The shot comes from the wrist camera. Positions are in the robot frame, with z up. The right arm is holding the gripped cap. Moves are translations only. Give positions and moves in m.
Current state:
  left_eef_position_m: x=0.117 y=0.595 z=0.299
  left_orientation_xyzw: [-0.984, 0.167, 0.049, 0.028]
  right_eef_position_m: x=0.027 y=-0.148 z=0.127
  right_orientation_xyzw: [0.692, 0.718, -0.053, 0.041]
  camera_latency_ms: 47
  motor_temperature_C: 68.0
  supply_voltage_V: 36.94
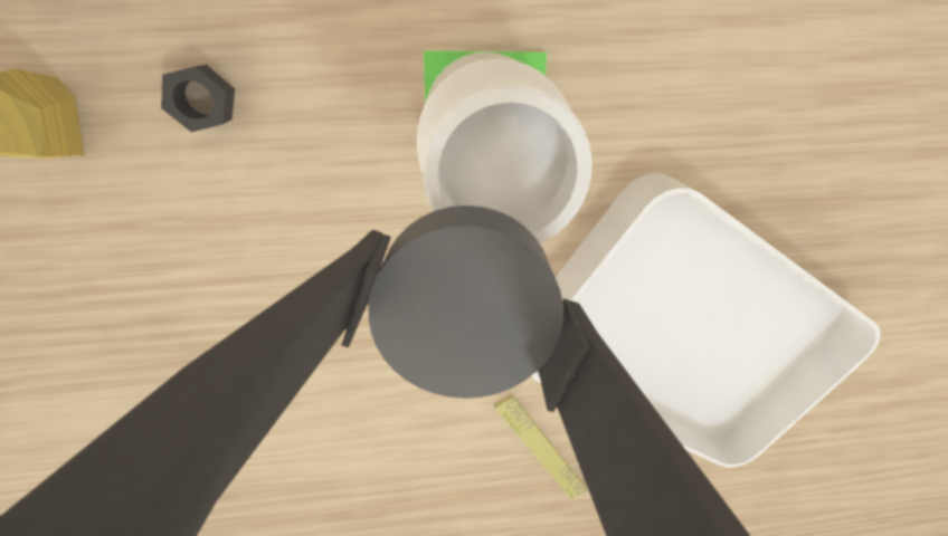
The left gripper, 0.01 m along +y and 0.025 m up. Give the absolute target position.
x=0.117 y=0.605 z=0.324
